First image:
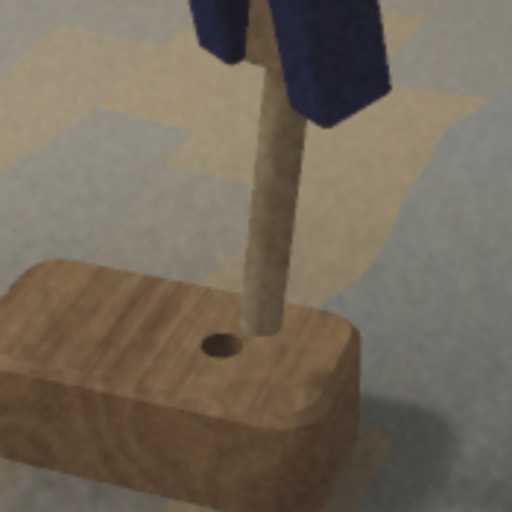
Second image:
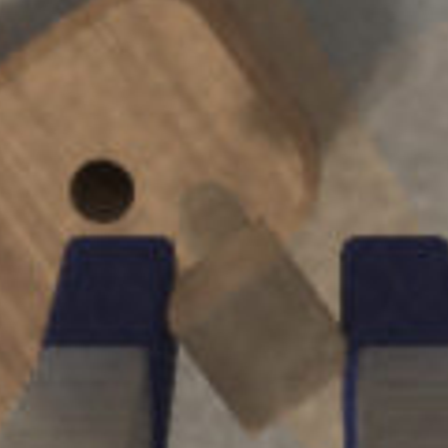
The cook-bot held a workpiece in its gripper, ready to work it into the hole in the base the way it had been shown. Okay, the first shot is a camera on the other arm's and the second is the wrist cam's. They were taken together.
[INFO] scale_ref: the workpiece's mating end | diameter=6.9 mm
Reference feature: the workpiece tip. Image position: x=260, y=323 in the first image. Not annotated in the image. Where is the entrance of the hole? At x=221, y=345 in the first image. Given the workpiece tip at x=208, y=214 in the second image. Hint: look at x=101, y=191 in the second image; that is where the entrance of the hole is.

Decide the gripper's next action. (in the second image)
Tilt the workpiece's rear end 5.9° left and 3.0° down in the image, pivoting on its tip. Move the workpiece 12 mm left. Then push it straight in.
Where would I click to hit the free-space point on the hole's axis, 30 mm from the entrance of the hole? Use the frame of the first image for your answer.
x=216, y=193
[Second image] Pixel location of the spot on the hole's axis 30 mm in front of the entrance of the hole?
x=74, y=249
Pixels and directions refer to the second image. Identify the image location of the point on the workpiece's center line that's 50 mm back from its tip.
x=247, y=302
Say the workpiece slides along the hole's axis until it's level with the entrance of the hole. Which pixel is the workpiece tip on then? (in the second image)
x=213, y=193
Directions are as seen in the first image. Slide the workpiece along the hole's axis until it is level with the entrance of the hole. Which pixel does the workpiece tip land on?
x=261, y=381
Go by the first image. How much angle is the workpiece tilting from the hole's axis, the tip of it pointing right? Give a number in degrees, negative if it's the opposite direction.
-5.8
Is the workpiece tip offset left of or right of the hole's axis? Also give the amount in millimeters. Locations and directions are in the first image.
Right, 6 mm
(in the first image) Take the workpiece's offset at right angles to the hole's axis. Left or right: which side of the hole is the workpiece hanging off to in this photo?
right
